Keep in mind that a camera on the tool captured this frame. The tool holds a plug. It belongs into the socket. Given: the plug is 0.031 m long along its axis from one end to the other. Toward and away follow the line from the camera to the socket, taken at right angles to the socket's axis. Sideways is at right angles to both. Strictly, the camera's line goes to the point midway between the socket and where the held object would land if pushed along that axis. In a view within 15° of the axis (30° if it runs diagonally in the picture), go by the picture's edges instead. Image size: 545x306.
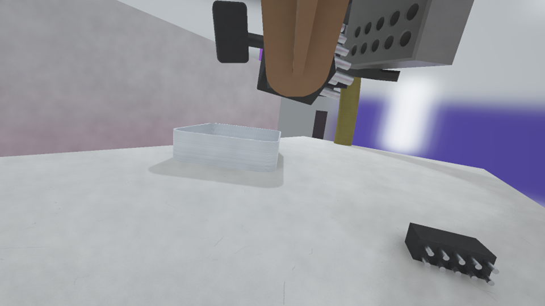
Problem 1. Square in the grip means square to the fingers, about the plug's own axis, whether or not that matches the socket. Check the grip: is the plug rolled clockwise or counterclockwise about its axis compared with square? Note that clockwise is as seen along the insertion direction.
Clockwise
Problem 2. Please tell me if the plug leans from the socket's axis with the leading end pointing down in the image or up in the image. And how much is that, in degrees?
11 degrees down
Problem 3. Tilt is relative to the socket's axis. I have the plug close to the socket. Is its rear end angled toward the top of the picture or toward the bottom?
Top
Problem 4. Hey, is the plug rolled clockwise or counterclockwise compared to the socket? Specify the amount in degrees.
44 degrees clockwise
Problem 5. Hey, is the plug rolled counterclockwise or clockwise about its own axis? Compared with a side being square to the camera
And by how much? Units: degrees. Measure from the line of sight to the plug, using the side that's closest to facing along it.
32 degrees clockwise
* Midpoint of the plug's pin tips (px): [340, 60]
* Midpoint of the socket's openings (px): [376, 34]
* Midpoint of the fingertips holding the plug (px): [291, 49]
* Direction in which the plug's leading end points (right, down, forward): [0.95, 0.21, 0.24]
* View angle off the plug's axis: 66 degrees
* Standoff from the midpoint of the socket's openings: 14.3 mm
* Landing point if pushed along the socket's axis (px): [371, 64]
